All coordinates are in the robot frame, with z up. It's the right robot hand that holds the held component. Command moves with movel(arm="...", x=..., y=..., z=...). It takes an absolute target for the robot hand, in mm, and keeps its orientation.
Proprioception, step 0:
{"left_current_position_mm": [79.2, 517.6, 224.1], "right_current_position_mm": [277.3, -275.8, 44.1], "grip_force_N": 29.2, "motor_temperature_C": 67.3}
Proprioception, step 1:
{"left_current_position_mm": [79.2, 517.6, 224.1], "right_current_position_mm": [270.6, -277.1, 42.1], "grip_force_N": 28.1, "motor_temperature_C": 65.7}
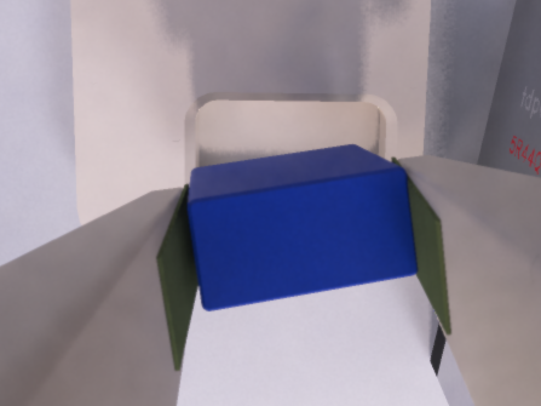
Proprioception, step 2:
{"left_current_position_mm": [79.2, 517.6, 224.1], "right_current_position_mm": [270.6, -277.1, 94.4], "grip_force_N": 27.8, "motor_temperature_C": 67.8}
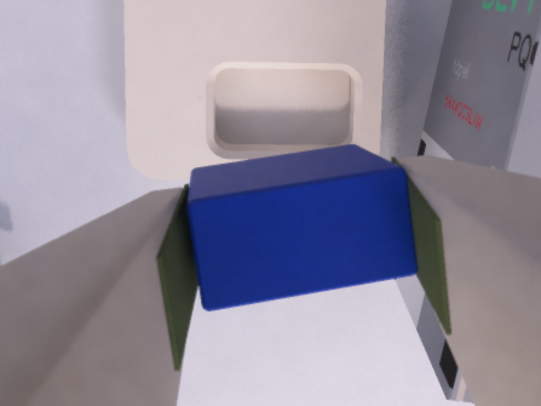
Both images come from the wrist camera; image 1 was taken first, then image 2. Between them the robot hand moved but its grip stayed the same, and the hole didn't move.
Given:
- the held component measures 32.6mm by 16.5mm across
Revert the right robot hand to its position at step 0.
movel(arm="right", x=277.3, y=-275.8, z=44.1)
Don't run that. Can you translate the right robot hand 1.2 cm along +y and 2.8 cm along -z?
movel(arm="right", x=270.6, y=-265.1, z=66.4)
